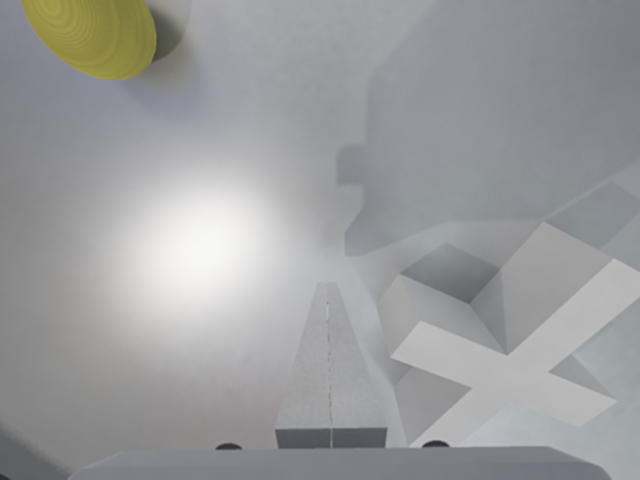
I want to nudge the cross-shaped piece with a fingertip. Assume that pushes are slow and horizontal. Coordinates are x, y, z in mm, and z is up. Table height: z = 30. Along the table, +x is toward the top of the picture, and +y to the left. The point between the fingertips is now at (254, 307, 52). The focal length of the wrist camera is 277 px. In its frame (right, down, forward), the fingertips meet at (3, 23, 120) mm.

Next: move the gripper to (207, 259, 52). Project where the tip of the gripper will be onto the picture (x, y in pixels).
(421, 370)

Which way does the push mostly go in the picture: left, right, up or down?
right

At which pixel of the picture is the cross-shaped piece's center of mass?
(488, 350)

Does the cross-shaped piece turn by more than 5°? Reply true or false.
true

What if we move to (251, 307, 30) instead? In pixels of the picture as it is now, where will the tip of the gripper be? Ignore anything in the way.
(325, 272)

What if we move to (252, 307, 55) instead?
(327, 300)

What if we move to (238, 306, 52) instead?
(329, 322)

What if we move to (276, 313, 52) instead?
(312, 248)
